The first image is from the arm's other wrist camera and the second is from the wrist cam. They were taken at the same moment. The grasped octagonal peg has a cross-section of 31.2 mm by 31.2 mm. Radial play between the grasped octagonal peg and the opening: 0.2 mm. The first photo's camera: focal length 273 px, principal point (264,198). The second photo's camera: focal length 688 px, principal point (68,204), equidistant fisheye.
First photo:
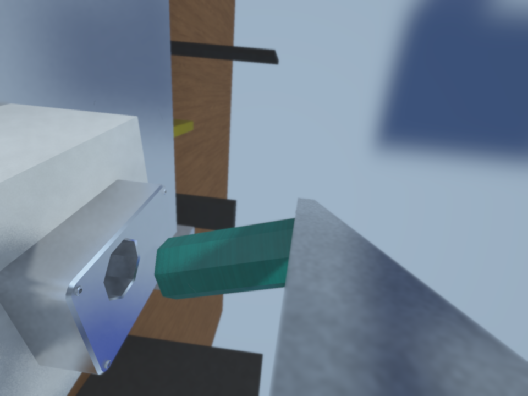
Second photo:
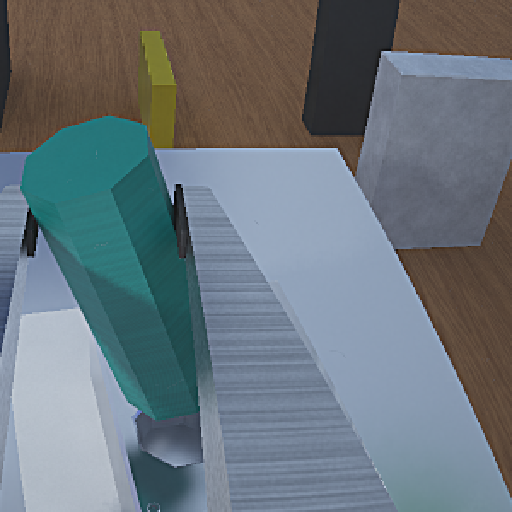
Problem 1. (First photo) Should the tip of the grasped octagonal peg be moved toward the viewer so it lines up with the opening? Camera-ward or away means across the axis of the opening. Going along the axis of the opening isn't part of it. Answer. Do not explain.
no
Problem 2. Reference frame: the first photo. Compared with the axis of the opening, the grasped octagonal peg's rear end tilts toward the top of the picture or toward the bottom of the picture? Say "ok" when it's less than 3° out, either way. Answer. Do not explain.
up
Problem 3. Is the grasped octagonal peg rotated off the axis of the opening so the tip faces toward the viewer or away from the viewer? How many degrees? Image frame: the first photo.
away, 13°
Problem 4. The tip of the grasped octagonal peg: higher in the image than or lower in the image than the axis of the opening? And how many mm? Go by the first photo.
higher, 3 mm
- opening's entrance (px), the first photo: (124,268)
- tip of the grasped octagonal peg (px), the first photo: (172,268)
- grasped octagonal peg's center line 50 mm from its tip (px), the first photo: (259,256)
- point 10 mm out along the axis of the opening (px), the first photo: (141,270)
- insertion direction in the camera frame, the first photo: [-0.99, -0.11, 0.05]
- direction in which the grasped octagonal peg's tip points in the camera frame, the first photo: [-0.97, 0.17, 0.19]
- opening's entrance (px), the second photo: (182,425)
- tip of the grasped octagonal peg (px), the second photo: (174,377)
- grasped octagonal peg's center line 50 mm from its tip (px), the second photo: (130,269)
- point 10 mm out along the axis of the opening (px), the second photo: (185,408)
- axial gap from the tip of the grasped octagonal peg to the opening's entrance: 29 mm
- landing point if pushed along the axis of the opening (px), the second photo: (167,429)
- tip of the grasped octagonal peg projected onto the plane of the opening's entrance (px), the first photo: (121,261)
